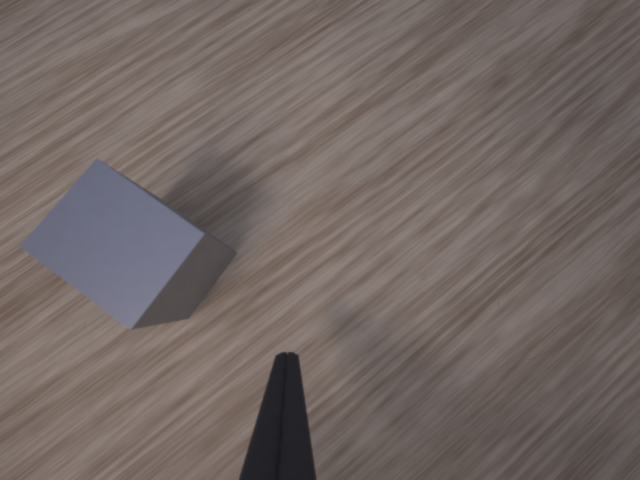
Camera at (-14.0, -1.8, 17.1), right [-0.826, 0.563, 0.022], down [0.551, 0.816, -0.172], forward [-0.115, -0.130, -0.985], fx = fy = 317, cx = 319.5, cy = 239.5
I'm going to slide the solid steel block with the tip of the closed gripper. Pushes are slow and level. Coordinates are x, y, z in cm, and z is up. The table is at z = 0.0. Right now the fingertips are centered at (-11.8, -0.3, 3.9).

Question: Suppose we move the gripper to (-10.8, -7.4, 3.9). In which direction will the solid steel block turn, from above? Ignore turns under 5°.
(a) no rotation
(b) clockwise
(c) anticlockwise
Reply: c

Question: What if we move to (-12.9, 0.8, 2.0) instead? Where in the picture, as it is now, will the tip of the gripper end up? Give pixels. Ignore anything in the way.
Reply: (325, 358)

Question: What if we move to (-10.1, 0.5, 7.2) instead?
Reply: (243, 445)

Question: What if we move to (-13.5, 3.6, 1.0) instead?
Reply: (366, 398)

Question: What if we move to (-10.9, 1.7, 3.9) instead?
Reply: (296, 418)

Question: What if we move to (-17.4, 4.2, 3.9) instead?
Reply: (468, 373)

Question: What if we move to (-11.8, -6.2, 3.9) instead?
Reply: (212, 239)

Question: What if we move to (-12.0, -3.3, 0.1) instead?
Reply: (264, 295)
